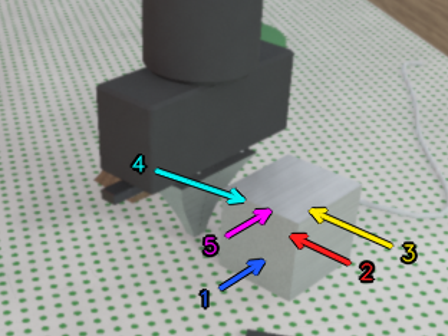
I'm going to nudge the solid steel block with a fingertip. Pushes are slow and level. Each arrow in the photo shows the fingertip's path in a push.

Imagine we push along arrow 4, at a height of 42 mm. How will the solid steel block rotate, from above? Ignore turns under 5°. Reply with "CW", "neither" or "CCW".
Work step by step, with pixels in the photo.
The push goes from (157, 170) to (242, 199).
In the photo, it goes mostly right.
The center of mass is at (288, 225). Projected to the push's height, it's at (292, 195).
The push's line passes below the center of mass.
Pushing right, below the center of mass, turns it counterclockwise.
Answer: CCW
